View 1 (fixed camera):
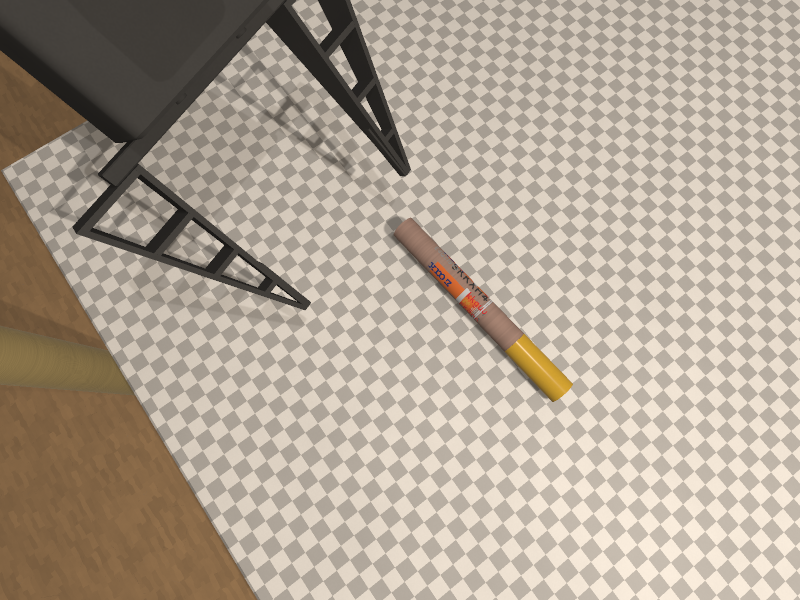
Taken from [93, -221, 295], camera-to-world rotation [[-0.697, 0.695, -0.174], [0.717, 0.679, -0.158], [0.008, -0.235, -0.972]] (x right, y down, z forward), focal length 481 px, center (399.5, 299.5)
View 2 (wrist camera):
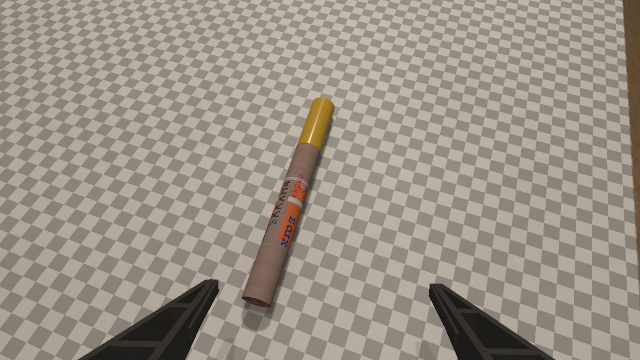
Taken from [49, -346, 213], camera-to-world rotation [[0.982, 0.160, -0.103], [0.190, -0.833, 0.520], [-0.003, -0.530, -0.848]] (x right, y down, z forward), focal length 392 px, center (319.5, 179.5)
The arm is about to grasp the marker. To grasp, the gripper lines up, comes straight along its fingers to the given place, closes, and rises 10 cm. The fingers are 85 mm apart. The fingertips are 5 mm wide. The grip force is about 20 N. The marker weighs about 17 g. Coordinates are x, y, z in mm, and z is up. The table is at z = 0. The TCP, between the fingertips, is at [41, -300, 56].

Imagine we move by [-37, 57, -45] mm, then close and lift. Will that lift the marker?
Yes.

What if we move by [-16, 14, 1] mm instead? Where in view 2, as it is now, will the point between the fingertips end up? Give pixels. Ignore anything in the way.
[293, 246]

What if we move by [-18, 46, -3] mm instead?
[303, 188]

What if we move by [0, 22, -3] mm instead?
[332, 239]

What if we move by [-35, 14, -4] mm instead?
[250, 244]

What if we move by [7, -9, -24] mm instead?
[335, 325]

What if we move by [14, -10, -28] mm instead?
[349, 333]

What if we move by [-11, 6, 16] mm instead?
[299, 254]

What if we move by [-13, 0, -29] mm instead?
[295, 299]
